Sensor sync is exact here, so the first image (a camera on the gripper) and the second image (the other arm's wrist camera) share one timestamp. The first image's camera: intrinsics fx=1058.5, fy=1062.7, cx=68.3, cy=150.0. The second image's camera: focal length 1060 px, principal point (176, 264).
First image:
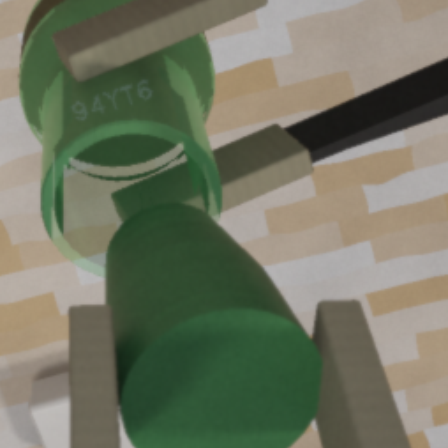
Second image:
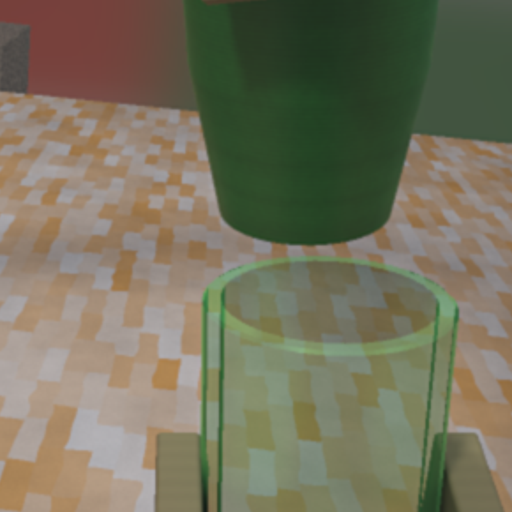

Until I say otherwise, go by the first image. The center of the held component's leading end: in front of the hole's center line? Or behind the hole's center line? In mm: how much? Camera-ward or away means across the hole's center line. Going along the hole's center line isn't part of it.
3 mm behind
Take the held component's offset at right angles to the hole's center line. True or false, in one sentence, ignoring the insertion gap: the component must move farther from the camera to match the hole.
False, it must not move farther from the camera.
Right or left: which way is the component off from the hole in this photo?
It's off to the right.
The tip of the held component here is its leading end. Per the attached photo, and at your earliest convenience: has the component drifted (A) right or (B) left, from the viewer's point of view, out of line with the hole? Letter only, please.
A
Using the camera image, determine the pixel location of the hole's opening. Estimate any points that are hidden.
(131, 204)
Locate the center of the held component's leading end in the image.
(165, 256)
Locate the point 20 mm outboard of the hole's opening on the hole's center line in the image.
(139, 270)
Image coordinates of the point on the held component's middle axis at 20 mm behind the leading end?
(196, 332)
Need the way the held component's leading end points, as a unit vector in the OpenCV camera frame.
[-0.13, -0.43, 0.89]
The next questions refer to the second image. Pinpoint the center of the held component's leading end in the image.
(304, 207)
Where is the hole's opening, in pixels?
(328, 298)
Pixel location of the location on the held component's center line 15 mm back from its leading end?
(307, 77)
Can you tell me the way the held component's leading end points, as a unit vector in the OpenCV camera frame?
[0.03, 0.89, 0.46]
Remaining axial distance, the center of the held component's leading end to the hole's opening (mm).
12 mm
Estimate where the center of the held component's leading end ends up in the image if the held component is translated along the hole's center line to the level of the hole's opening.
(299, 310)
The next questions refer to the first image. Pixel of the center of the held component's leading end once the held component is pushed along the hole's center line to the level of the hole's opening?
(159, 217)
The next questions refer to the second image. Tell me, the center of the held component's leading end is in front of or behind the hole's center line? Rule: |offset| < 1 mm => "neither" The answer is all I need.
In front
